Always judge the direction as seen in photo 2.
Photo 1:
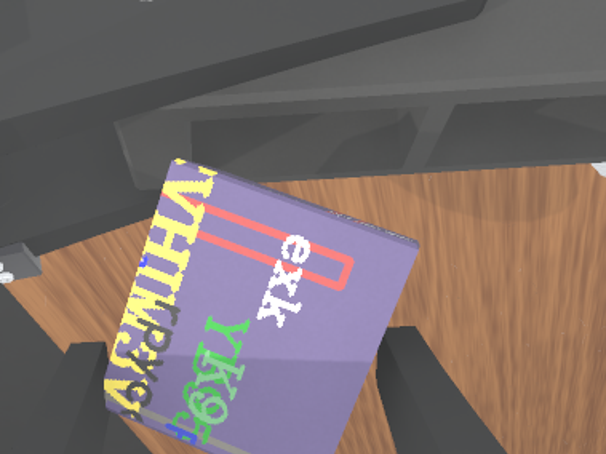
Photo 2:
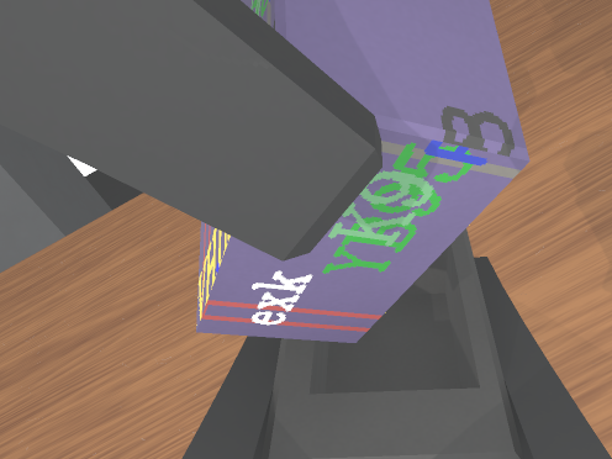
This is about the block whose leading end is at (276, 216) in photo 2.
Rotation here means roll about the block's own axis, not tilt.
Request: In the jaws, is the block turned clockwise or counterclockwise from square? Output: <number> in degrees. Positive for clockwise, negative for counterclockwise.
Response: -14.4
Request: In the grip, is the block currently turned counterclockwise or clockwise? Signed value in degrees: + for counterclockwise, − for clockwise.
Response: 14.4
